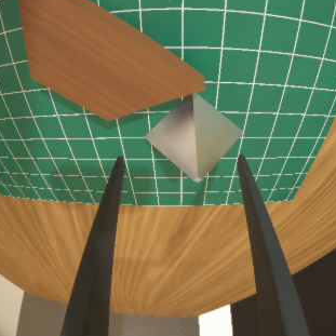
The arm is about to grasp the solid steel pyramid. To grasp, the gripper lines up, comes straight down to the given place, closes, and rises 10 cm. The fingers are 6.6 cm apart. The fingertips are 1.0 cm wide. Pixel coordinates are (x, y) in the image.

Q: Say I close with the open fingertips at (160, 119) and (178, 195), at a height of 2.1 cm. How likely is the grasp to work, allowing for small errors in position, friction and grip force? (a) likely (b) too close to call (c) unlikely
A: c
